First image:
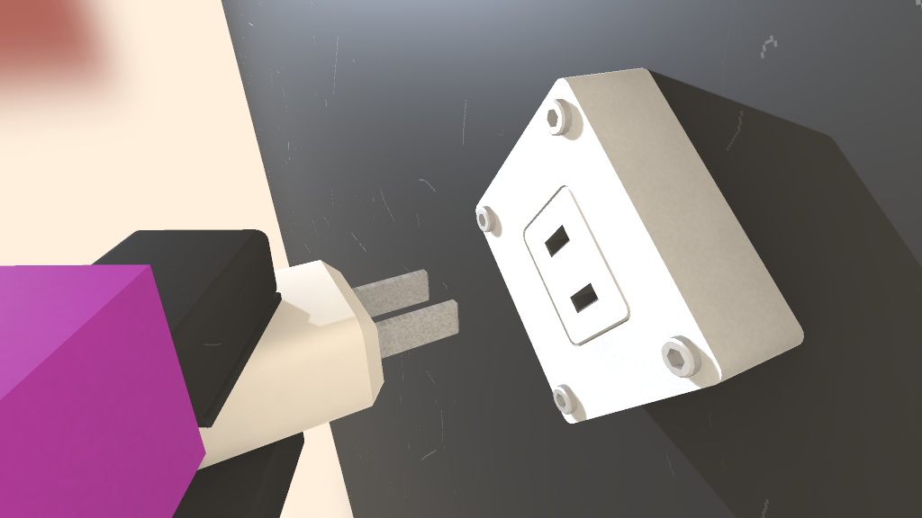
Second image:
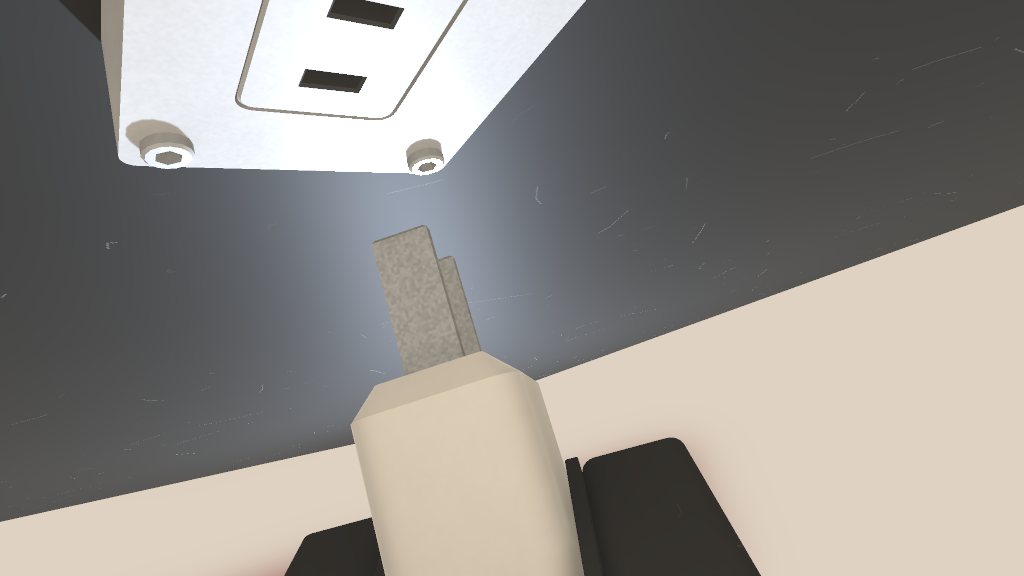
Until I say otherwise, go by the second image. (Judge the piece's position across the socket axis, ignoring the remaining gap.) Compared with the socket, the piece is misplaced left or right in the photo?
Right

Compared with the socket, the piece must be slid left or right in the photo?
Left

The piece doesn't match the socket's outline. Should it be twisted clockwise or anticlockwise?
clockwise

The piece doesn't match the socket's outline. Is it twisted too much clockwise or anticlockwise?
anticlockwise

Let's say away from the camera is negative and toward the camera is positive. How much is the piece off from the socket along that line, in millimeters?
-3.7 mm

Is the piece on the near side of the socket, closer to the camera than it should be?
No
